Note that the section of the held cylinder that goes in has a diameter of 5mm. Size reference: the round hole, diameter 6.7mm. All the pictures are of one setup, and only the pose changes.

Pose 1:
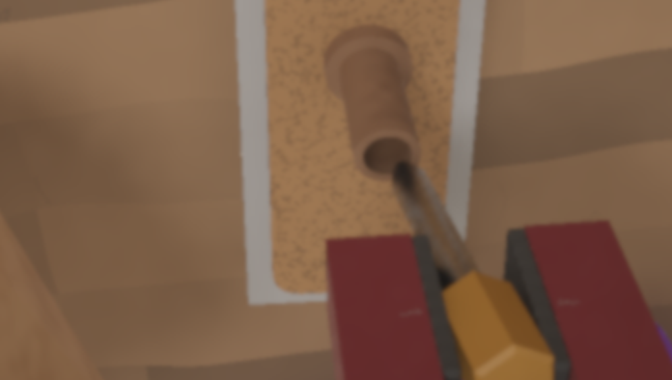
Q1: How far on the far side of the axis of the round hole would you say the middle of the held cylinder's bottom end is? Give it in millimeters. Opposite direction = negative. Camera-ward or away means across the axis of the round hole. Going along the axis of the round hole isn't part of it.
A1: 2.7

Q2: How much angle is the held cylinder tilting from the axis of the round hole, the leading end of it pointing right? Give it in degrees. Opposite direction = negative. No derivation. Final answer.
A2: -9

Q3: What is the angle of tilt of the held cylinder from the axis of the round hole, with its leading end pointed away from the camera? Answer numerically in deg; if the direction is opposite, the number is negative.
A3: 10
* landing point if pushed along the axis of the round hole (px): (402, 168)

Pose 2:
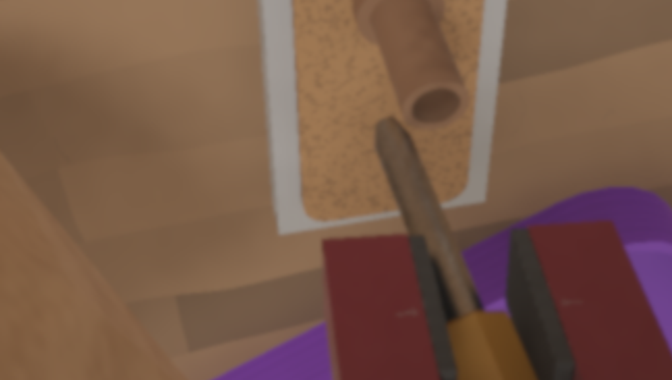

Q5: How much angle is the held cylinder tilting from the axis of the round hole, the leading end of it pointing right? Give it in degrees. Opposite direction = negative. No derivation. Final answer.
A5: -4

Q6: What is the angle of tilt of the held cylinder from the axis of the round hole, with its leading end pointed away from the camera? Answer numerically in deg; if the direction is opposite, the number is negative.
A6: -10
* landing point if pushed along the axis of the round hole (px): (383, 116)

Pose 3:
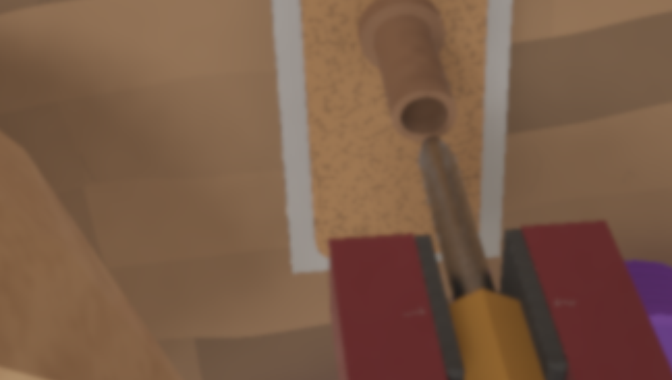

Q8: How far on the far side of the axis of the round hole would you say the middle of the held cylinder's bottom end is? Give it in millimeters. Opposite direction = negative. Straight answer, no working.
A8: 0.0

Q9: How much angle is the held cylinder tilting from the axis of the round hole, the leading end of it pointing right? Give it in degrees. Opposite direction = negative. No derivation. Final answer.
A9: 0

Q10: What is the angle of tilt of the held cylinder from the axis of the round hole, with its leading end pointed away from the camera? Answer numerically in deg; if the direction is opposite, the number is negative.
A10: 0
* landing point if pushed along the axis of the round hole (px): (424, 115)

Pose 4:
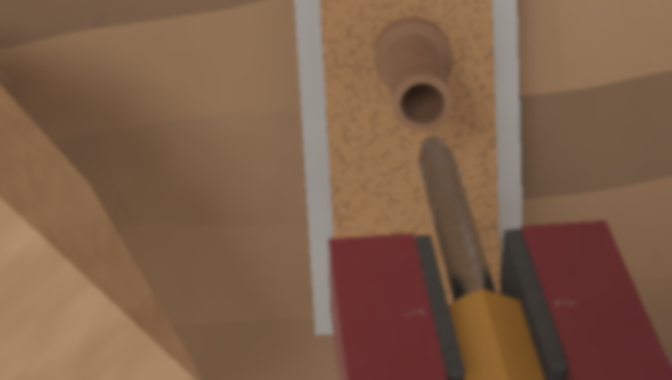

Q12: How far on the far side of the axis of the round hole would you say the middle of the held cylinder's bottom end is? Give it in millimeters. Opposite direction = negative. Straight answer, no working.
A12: -2.3

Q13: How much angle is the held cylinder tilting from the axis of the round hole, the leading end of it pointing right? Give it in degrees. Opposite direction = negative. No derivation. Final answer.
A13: -3

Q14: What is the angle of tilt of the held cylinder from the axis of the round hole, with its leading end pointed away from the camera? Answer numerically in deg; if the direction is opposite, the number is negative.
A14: -17
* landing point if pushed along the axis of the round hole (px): (420, 89)

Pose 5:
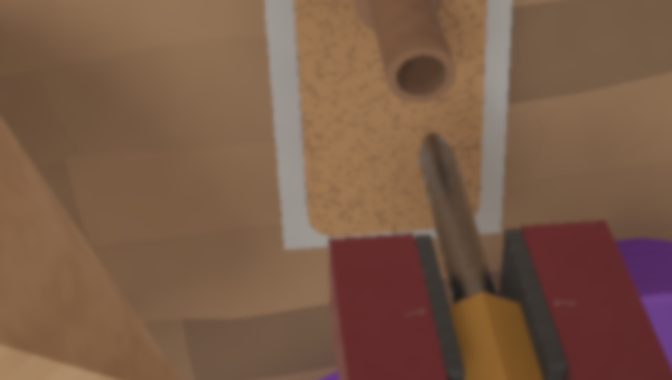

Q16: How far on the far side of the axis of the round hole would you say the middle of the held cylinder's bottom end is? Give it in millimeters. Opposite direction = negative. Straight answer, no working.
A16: 9.8

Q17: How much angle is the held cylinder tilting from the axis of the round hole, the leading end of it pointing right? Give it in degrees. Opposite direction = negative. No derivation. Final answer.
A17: 0

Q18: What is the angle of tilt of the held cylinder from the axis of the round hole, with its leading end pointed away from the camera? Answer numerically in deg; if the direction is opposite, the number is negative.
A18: -2
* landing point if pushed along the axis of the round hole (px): (430, 132)

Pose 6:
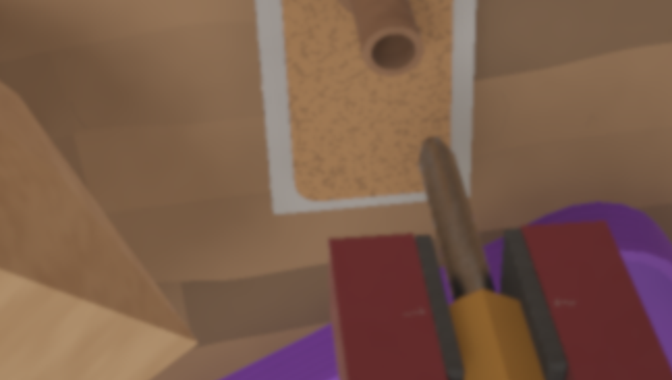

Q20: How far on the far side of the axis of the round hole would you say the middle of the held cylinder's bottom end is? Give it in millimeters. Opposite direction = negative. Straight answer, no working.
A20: 2.2

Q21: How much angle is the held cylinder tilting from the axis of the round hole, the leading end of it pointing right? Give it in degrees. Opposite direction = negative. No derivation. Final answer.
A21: 1

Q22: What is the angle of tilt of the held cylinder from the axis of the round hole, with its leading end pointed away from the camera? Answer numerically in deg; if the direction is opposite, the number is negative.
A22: 1
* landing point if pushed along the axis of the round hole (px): (407, 60)

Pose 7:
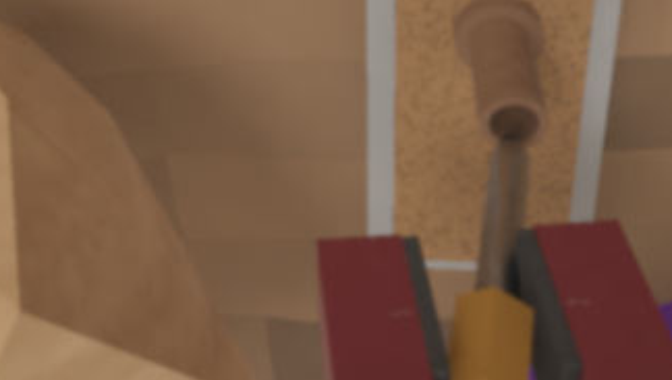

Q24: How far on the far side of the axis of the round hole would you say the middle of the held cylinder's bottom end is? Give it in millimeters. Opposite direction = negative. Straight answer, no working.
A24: 1.2

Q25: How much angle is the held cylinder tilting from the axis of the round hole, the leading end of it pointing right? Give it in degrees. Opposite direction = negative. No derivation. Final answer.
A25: 11
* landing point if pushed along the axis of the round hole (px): (510, 131)
